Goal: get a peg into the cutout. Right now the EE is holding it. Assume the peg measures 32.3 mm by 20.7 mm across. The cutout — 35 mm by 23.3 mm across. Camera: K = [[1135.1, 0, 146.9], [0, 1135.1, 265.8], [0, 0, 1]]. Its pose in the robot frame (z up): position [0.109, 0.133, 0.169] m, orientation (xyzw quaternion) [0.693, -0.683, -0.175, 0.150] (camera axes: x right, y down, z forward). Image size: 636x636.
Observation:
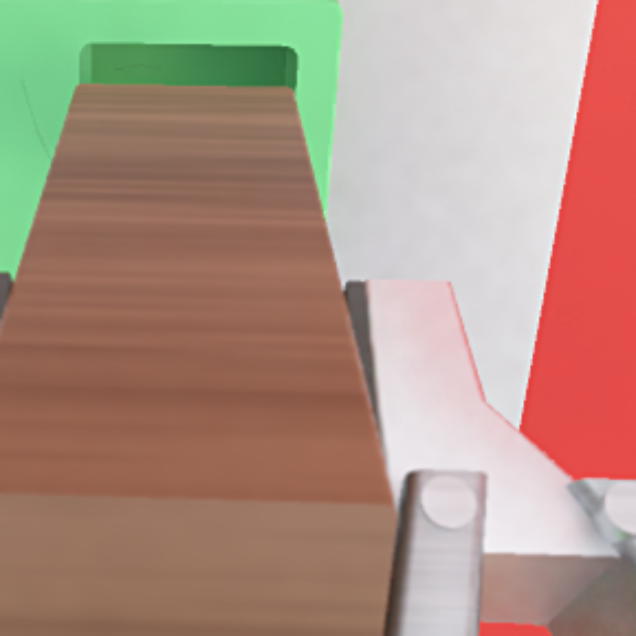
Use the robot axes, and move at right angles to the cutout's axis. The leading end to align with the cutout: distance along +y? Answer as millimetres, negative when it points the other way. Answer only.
-1
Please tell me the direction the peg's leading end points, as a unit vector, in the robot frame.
[0.00, 0.00, -1.00]
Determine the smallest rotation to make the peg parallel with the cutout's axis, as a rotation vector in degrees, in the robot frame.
[0, 0, 0]
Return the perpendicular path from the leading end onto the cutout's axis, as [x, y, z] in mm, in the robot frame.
[0.3, -0.5, 0.0]
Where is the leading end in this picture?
(182, 152)
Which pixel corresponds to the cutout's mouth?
(187, 114)
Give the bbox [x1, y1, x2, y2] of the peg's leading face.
[74, 83, 295, 217]
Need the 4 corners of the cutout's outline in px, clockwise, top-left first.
(78, 42), (299, 45), (290, 182), (81, 178)
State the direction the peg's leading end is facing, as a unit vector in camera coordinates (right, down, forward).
[0.04, -0.45, 0.89]
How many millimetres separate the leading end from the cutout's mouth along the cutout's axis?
16 mm
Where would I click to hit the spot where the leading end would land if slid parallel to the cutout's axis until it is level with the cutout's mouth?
(183, 116)
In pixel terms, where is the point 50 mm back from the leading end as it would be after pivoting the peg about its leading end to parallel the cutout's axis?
(178, 312)
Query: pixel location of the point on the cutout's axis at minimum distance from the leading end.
(186, 149)
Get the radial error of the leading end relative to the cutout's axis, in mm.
1 mm
